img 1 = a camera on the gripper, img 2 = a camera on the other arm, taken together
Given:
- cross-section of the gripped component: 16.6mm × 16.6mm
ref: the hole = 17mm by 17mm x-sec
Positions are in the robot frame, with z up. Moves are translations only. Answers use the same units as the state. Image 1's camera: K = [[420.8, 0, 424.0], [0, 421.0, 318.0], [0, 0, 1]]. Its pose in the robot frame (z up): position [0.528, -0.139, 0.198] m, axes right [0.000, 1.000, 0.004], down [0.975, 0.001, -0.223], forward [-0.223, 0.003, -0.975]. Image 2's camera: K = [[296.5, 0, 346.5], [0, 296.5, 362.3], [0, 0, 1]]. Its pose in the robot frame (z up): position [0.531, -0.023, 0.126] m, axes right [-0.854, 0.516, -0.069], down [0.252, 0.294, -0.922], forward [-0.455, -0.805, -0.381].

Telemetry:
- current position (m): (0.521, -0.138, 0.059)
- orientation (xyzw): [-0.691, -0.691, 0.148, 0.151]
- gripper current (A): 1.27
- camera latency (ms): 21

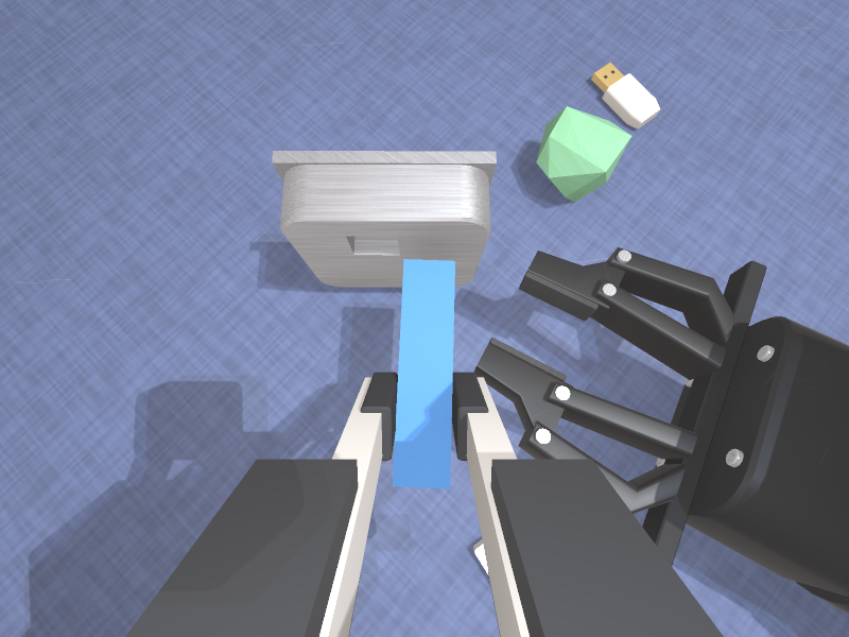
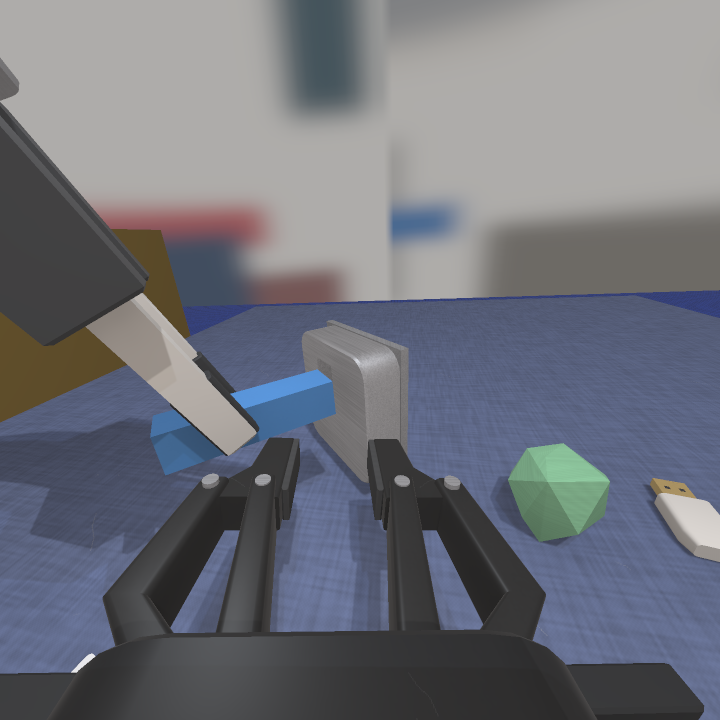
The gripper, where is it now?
(0.521, -0.138, 0.059)
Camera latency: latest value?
21 ms
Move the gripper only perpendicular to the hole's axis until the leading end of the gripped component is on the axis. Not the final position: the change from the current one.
(0.000, -0.019, -0.002)
